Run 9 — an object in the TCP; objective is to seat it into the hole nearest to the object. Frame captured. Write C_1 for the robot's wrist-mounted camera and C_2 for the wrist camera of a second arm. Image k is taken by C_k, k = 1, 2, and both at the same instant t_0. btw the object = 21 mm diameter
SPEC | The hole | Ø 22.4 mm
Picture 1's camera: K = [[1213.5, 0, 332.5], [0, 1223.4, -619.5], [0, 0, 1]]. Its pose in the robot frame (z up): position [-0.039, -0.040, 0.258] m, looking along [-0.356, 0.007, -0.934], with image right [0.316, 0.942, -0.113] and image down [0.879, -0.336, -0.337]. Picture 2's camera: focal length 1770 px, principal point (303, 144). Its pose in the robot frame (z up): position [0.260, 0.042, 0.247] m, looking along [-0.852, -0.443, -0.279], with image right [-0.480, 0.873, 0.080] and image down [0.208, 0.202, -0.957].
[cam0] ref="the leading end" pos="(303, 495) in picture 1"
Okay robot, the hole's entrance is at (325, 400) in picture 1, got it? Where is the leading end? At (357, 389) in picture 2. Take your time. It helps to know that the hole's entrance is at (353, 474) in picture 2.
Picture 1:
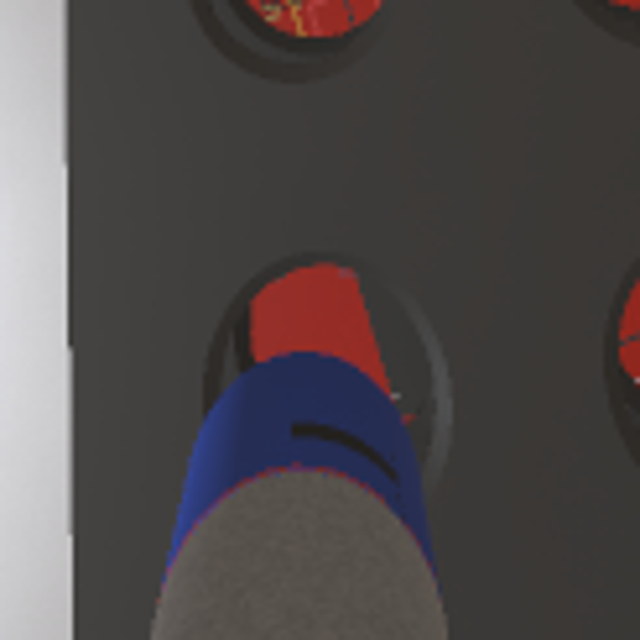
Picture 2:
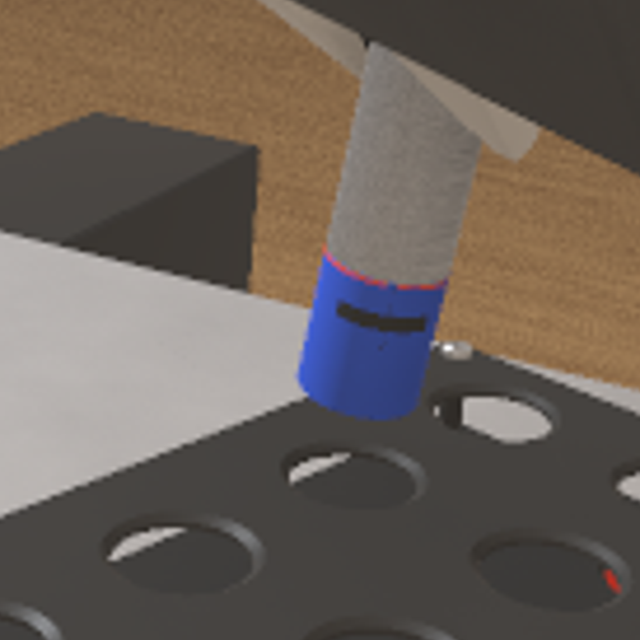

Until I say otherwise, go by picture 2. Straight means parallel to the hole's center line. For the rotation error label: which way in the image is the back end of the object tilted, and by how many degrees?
Right, 6.9°
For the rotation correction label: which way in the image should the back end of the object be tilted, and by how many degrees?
Left, 6.9°
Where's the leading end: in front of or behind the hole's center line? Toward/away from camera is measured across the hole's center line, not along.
In front
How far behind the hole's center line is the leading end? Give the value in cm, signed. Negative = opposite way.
-0.07
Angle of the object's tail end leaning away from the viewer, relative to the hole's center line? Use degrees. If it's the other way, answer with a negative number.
-3.1
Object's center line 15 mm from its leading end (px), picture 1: (301, 584)
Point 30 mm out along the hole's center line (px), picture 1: (280, 570)
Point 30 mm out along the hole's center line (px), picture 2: (369, 312)
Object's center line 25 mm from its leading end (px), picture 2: (388, 256)
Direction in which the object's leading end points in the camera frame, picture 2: [-0.20, 0.92, 0.33]
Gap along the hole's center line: 1.61 cm
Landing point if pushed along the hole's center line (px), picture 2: (349, 475)
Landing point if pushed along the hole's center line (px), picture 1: (325, 413)
